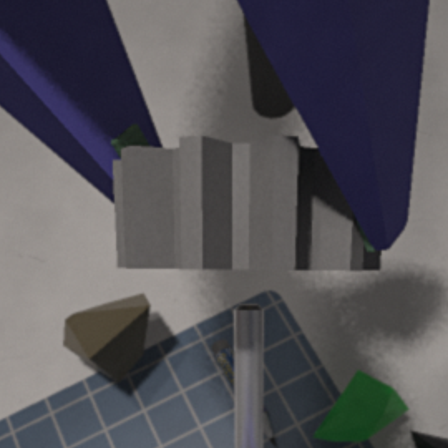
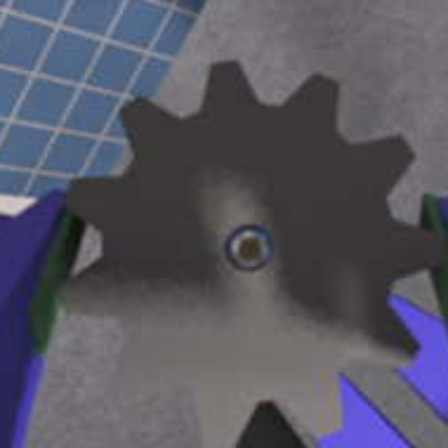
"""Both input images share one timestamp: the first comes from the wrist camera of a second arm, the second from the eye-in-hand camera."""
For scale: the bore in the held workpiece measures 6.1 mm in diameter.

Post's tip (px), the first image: (248, 304)
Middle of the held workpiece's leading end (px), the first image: (248, 269)
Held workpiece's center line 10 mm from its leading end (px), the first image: (249, 214)
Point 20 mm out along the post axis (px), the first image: (248, 194)
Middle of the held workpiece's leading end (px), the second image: (248, 248)
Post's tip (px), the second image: (249, 249)
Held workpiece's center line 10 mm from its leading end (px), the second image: (248, 248)
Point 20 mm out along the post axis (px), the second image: (247, 247)
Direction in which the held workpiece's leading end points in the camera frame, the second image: [0.02, 0.17, 0.98]
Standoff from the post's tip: 7 mm
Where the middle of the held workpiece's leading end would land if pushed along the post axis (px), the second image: (249, 249)
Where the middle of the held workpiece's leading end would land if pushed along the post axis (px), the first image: (248, 304)
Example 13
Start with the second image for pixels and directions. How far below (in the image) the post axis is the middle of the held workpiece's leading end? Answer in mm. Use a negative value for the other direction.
0
